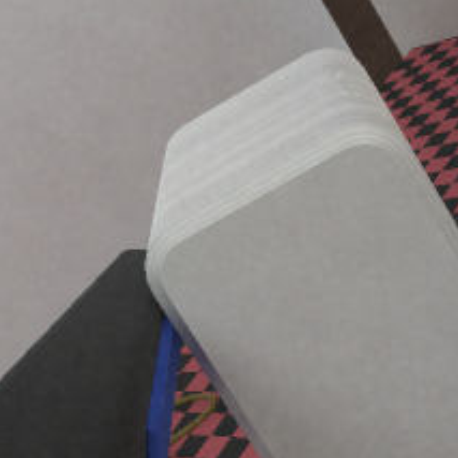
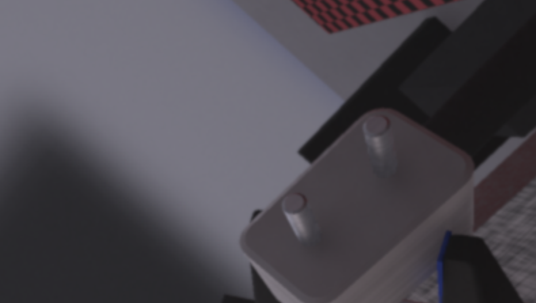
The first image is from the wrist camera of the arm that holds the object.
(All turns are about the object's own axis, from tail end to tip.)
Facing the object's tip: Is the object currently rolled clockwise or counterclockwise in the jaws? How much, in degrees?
clockwise, 30 degrees
